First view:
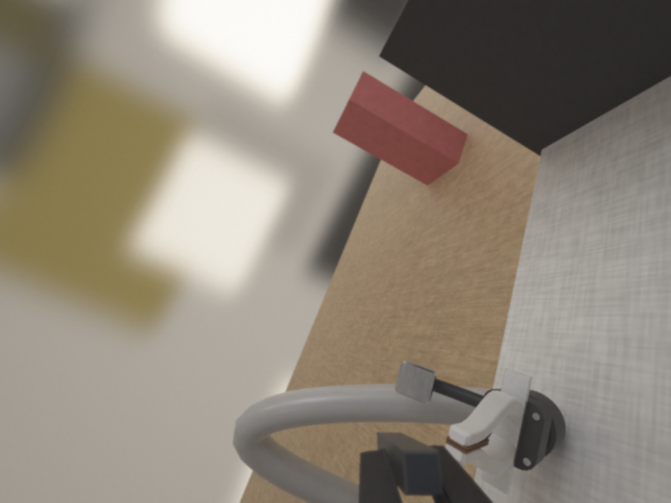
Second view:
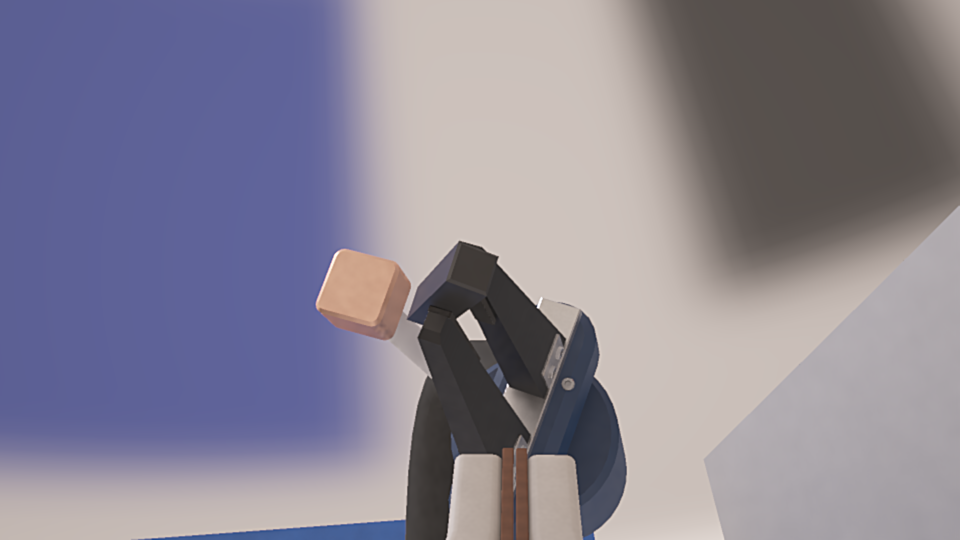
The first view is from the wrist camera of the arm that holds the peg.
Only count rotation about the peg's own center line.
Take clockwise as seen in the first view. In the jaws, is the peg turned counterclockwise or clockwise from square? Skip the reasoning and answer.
clockwise
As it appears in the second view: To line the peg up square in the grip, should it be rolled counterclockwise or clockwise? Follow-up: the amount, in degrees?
clockwise, 5 degrees
